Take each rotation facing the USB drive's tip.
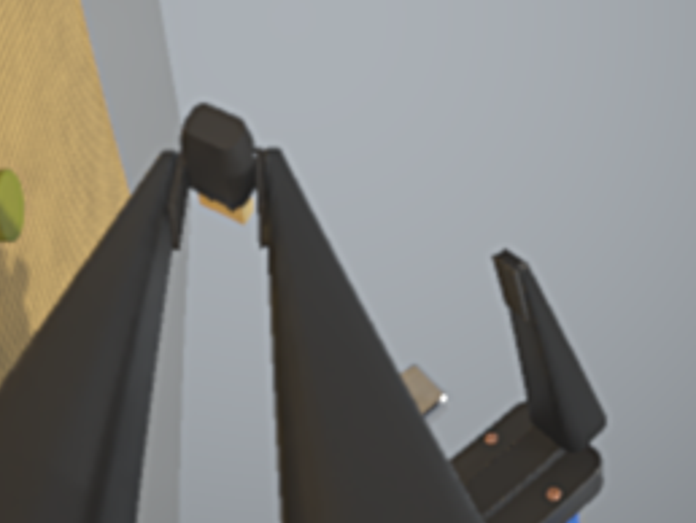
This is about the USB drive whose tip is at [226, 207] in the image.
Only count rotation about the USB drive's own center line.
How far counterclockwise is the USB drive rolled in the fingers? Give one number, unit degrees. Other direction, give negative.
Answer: 29.5
